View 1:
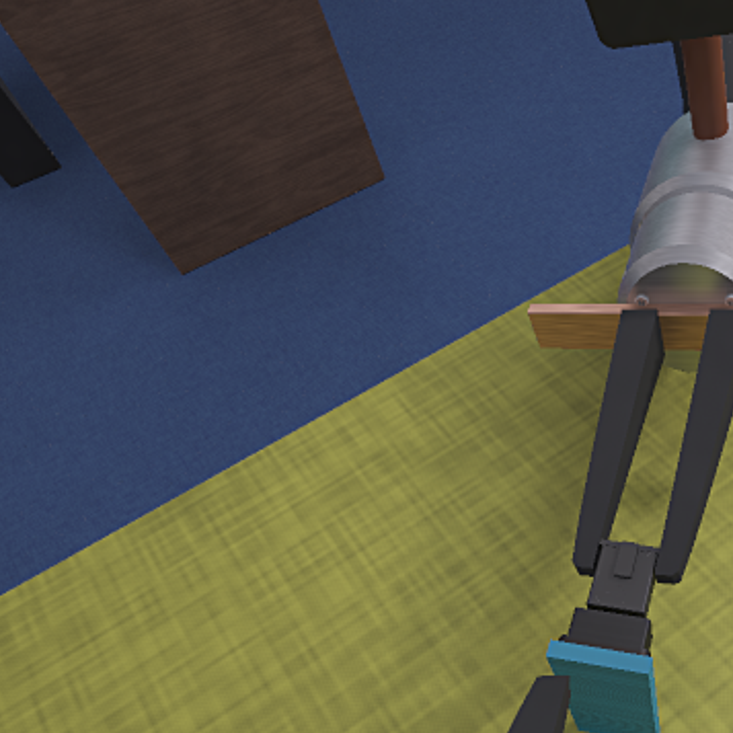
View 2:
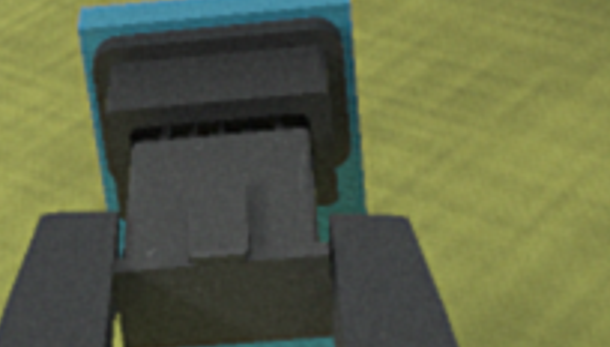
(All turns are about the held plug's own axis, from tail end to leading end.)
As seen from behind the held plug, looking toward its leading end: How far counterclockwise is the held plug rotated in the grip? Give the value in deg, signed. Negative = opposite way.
+6.3
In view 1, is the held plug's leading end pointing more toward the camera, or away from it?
toward
